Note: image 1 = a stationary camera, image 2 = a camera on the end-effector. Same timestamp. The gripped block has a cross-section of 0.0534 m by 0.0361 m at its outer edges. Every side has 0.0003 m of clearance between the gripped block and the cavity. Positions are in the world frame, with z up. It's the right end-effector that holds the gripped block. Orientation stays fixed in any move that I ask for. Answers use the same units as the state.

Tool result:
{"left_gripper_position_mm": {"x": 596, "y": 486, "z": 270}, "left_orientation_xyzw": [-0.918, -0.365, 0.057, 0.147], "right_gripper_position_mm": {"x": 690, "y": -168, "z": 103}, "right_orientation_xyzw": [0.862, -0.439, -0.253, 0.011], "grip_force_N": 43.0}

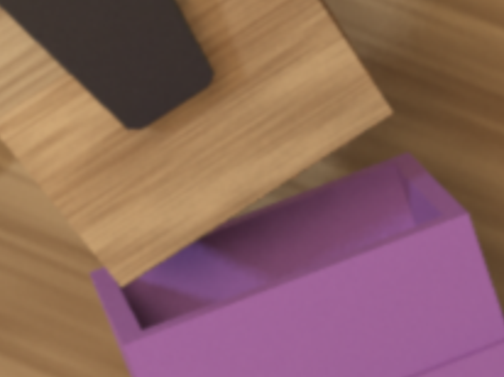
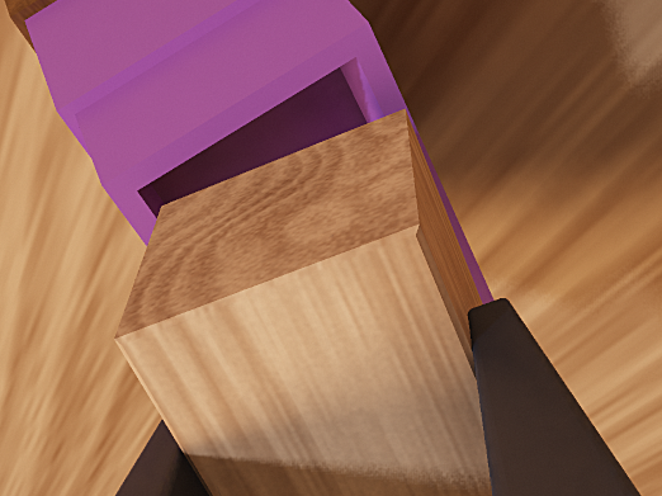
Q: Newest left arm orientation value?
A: [-0.918, -0.365, 0.057, 0.147]
